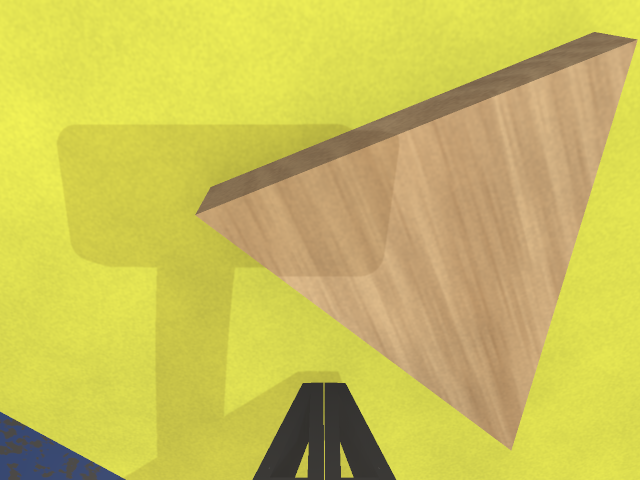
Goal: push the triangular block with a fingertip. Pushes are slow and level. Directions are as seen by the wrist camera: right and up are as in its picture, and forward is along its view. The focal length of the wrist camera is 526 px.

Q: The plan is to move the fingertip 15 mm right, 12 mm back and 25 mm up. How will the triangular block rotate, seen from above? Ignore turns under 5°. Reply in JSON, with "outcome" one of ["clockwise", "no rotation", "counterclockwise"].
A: {"outcome": "no rotation"}

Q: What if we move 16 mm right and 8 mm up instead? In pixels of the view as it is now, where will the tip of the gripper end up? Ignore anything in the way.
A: [403, 365]

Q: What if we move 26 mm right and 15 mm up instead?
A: [448, 328]
